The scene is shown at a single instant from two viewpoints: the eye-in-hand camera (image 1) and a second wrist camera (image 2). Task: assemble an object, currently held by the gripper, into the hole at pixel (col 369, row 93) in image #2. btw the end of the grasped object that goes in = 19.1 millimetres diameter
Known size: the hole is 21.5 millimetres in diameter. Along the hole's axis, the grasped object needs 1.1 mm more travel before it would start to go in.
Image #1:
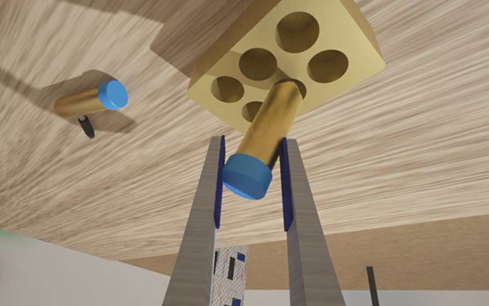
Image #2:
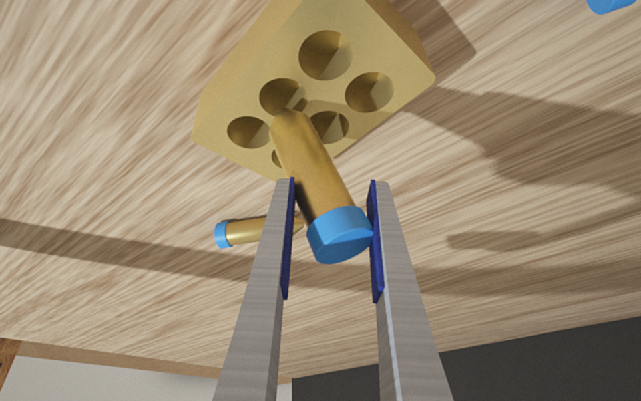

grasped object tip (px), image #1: [291, 85]
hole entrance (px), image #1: [227, 90]
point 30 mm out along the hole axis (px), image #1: [219, 126]
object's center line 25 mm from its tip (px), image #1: [277, 113]
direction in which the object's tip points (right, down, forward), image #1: [0.41, -0.74, 0.53]
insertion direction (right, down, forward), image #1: [0.12, -0.81, 0.58]
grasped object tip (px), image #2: [282, 112]
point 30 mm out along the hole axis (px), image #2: [379, 143]
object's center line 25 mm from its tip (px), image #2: [300, 150]
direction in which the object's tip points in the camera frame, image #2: [-0.34, -0.77, 0.55]
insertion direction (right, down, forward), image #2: [-0.04, -0.81, 0.58]
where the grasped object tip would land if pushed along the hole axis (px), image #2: [282, 111]
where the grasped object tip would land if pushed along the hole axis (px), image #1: [291, 84]
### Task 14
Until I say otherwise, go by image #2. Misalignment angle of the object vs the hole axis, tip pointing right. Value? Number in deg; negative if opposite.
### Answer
-18
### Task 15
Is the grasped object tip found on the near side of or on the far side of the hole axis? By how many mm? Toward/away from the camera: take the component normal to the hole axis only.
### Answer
far side, 4.2 mm
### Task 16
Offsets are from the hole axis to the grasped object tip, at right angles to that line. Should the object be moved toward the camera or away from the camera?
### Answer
toward the camera
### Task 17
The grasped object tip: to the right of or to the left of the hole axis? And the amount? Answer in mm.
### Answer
left, 38.9 mm
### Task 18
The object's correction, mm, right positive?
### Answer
38.9 mm
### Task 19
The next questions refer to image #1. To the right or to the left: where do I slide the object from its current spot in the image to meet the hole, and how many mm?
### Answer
To the left, 38.0 mm
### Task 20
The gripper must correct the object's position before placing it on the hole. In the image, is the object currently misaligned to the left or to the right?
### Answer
To the right
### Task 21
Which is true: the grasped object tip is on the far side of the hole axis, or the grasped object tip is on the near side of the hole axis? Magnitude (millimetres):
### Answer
near side, 9.1 mm
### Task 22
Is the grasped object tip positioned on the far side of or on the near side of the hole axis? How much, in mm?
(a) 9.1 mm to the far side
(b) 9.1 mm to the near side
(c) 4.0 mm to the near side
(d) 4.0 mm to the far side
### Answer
b
